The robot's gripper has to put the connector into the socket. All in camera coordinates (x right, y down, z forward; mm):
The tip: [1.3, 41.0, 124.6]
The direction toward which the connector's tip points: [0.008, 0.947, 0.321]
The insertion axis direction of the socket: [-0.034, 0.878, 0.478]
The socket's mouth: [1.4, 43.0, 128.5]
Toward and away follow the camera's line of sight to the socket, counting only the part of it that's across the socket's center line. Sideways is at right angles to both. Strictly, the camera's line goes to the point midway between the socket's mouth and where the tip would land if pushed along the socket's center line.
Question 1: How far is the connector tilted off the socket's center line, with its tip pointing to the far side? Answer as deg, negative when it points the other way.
-9.7
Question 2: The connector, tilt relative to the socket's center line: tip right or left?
Right
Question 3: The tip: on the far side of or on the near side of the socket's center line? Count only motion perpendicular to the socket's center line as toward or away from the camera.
Near side
